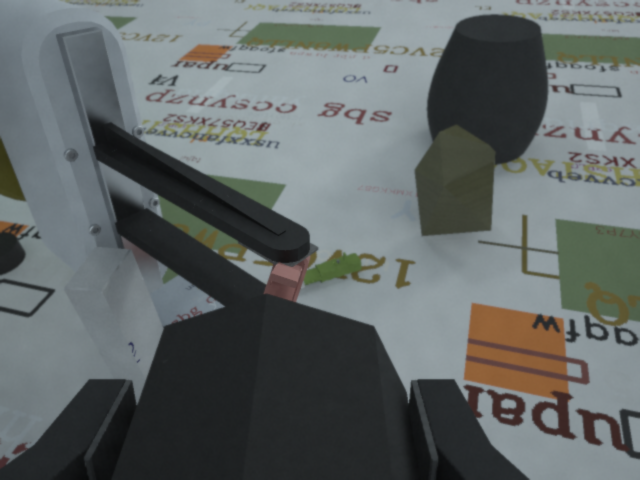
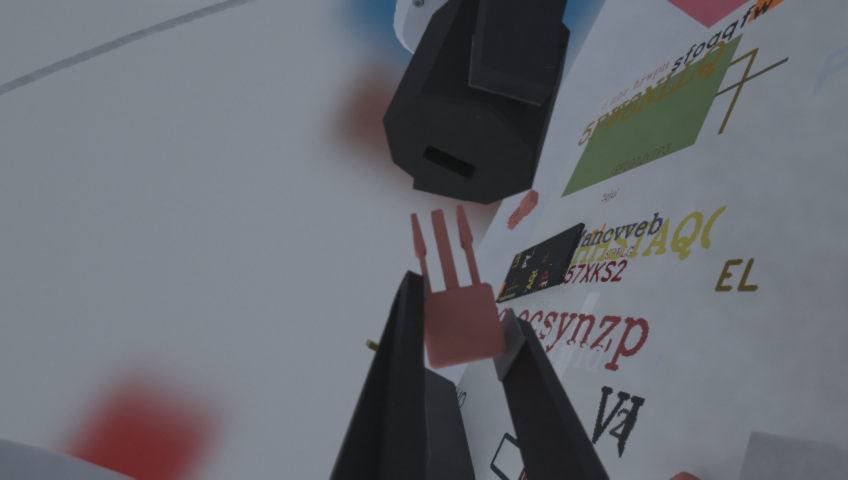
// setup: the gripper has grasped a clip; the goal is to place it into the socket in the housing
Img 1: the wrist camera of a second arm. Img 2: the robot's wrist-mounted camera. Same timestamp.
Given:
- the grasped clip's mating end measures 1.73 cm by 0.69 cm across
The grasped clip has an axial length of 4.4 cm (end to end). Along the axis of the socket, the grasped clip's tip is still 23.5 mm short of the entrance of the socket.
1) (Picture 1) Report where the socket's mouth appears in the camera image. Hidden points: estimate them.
x=295, y=384
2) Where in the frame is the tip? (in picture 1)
x=274, y=307
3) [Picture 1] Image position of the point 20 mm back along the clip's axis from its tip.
x=281, y=291
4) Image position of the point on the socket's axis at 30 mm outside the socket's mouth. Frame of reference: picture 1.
x=300, y=287
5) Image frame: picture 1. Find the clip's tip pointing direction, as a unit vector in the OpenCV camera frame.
[-0.01, 0.09, -1.00]
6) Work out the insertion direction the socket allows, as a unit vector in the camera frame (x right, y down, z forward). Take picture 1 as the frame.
[0.00, 0.59, -0.81]
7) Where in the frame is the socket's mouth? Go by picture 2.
x=449, y=162
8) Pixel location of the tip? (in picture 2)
x=436, y=213
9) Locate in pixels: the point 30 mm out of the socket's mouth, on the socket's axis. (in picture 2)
x=421, y=237
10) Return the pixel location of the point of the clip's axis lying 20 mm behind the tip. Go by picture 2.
x=450, y=276
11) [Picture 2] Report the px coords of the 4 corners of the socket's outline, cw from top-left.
x=428, y=144, x=479, y=168, x=470, y=179, x=421, y=157
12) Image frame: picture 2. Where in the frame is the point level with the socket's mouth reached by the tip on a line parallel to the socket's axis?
x=458, y=154
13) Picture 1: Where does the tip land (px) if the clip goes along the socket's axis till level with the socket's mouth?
x=266, y=387
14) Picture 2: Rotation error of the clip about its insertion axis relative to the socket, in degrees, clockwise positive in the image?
-18
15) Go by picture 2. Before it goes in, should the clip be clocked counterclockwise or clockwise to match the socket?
clockwise
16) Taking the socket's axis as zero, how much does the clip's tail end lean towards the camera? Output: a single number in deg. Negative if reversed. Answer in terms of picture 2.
-5
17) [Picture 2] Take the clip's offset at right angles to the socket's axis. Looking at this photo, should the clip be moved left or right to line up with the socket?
It should be moved left.
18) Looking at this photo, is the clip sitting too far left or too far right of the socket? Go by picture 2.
It's sitting too far right.
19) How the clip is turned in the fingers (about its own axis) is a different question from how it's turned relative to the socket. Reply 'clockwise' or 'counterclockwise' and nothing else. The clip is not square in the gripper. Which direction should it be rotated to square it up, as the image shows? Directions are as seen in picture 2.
clockwise
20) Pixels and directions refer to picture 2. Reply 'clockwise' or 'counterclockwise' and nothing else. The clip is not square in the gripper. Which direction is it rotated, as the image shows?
counterclockwise
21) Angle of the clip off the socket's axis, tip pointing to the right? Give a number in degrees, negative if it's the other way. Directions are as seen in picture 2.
-30
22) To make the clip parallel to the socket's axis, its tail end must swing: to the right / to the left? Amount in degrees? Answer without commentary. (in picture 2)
30° left
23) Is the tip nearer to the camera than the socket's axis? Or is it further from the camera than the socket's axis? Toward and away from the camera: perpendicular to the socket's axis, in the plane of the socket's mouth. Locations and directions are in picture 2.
Nearer
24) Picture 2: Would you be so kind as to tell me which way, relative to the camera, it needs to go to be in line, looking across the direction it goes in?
Away from the camera
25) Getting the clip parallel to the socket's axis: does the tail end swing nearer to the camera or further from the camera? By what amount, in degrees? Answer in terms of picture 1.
30° nearer
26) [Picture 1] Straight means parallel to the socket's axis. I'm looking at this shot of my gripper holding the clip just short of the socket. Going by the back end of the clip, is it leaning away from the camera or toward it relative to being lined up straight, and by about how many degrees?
Away from the camera, 30°
